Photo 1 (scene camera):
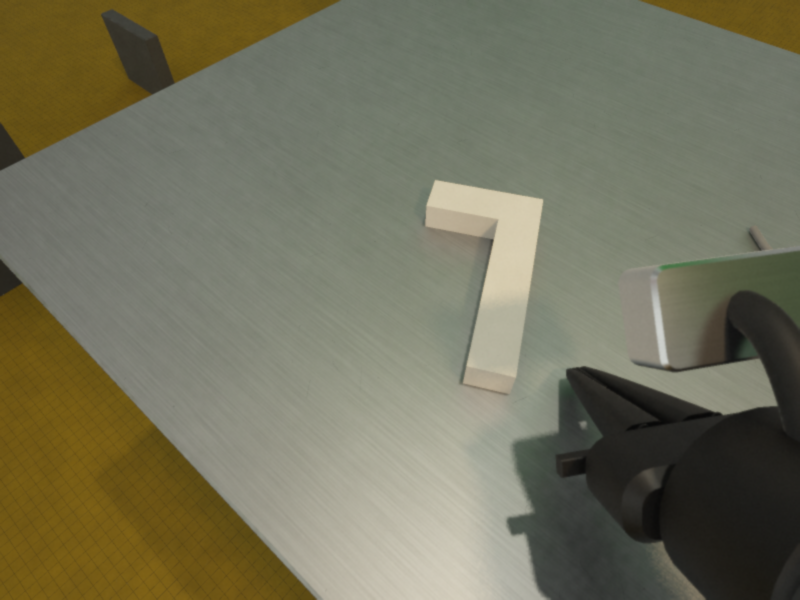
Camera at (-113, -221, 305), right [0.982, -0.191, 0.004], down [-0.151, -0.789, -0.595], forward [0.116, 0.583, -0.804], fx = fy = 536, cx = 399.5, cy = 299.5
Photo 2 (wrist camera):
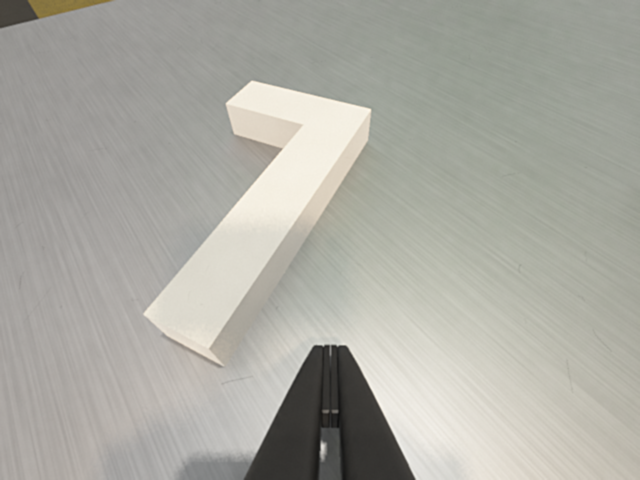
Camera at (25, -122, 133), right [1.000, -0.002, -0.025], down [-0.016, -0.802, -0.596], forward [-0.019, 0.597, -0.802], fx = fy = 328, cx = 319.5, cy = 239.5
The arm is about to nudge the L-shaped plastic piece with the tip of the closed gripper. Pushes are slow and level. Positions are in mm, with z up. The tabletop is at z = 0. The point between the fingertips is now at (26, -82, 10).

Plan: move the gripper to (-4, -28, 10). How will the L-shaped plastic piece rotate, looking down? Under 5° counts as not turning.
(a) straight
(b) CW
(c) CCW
b

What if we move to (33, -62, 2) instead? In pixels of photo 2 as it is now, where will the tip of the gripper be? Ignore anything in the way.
(345, 307)

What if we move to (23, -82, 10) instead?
(321, 350)

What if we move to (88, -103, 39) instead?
(569, 393)

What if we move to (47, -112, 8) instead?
(395, 442)

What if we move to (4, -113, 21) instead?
(256, 443)

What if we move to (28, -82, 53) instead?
(336, 299)
